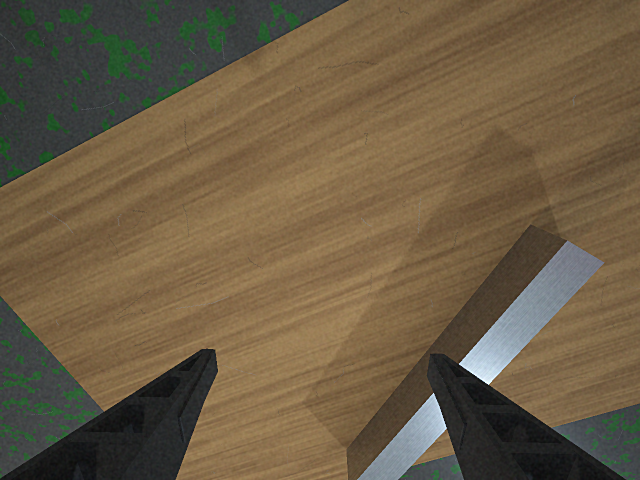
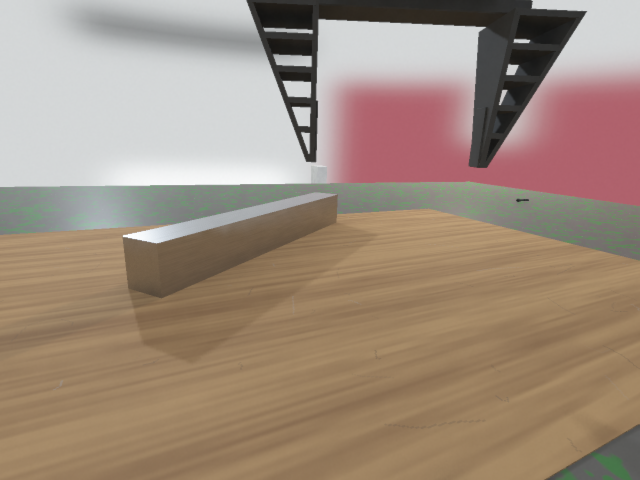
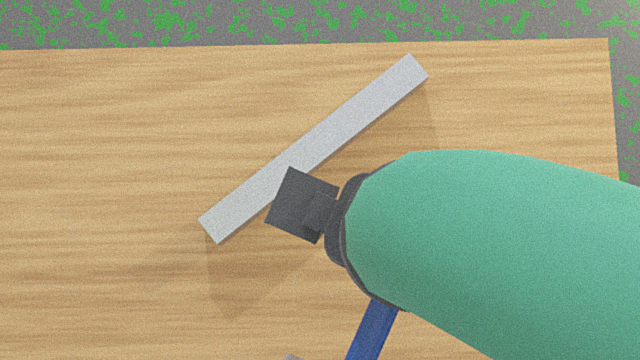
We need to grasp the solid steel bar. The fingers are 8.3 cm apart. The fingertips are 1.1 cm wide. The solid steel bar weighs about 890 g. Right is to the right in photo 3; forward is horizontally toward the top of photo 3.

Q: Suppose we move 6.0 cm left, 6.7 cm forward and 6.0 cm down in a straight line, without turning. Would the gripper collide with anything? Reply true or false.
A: true
